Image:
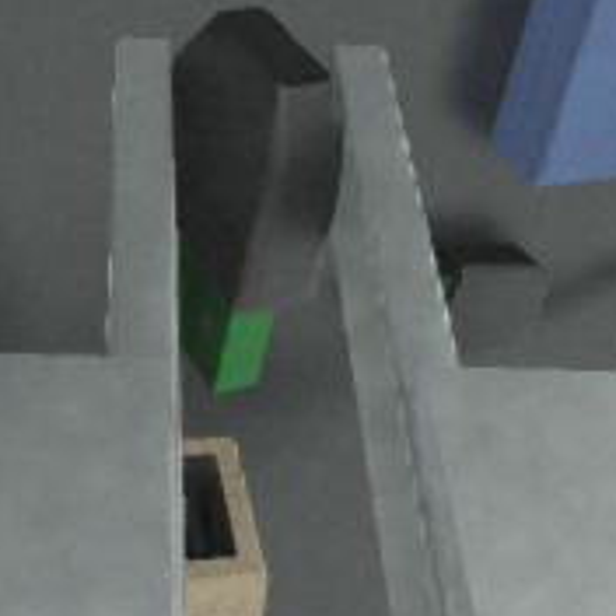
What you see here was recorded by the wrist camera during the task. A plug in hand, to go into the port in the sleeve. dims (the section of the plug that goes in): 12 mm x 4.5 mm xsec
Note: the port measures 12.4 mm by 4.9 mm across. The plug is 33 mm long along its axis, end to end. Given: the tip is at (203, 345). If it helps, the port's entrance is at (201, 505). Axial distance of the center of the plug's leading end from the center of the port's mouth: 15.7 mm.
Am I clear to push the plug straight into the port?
No. Tilt the plug's tail end 6.0° left, pivoting on its tip. Roll it 18.9° clockwise, as seen from its tail end. Move the plug 1.1 mm right and 5.2 mm towards the camera. Then guide it straight in.
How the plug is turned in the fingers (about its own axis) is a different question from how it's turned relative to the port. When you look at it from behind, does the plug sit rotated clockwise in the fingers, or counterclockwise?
counterclockwise
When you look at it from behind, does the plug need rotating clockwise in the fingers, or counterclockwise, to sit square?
clockwise
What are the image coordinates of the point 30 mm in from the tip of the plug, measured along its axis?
(265, 74)
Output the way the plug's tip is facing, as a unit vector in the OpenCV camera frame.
[-0.14, 0.82, 0.55]
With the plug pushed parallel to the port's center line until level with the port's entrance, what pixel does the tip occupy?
(193, 461)
